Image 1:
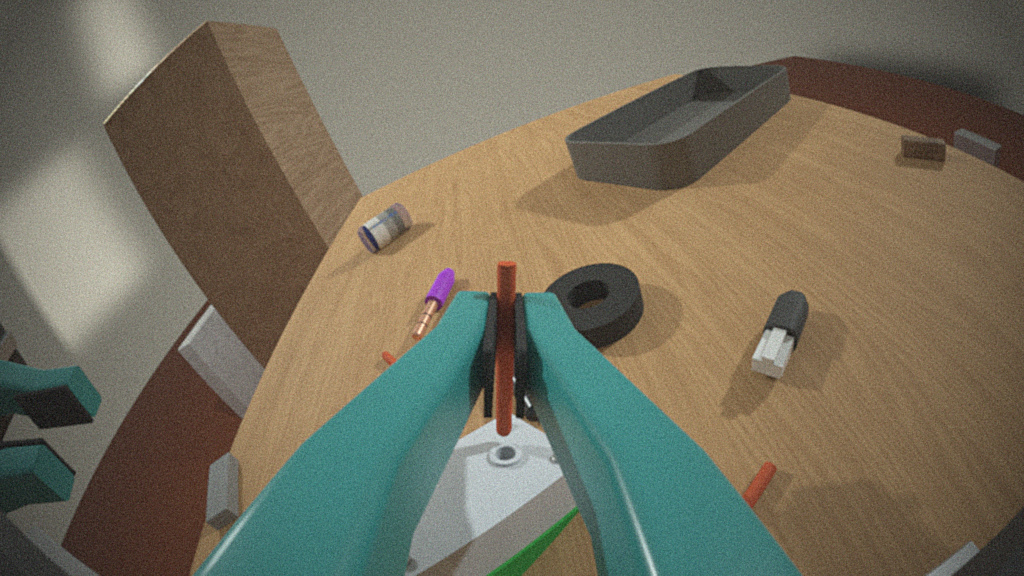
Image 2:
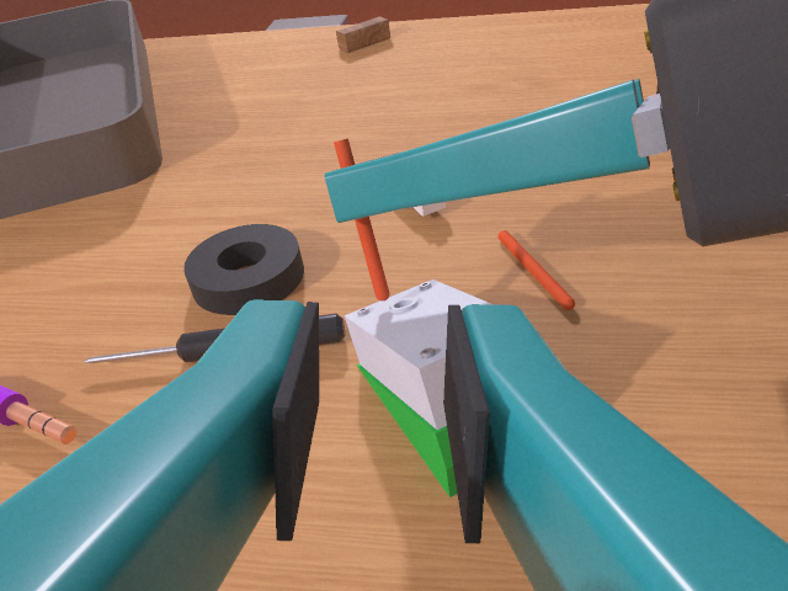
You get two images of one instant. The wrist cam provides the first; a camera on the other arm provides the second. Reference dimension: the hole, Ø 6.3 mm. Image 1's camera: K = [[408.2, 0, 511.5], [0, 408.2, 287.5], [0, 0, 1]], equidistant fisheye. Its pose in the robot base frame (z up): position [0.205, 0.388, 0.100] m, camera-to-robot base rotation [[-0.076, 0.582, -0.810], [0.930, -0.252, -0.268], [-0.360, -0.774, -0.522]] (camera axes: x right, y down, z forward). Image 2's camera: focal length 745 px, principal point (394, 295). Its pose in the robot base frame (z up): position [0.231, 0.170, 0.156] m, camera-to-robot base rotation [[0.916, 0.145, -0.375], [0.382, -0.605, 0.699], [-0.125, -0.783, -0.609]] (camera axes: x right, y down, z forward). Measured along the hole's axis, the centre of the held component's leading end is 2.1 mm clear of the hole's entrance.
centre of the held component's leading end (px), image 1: (503, 434)
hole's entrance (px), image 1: (505, 452)
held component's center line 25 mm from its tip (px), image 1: (504, 365)
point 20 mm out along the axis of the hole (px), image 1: (497, 399)
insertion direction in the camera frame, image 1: [0.10, 0.94, 0.33]
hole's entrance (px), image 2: (403, 303)
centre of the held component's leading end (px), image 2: (384, 300)
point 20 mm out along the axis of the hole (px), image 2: (386, 247)
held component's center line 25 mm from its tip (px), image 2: (364, 228)
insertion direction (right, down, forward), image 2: [0.27, 0.91, 0.31]
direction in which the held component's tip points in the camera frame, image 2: [0.25, 0.95, 0.19]
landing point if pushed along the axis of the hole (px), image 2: (386, 306)
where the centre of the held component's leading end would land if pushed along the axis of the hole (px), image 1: (504, 440)
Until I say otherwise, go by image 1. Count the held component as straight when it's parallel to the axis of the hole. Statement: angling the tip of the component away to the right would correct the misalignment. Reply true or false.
true
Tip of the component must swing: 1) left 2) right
2
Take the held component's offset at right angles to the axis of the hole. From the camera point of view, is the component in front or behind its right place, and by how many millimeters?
Behind, 6.1 mm
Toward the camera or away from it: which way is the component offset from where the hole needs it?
Away
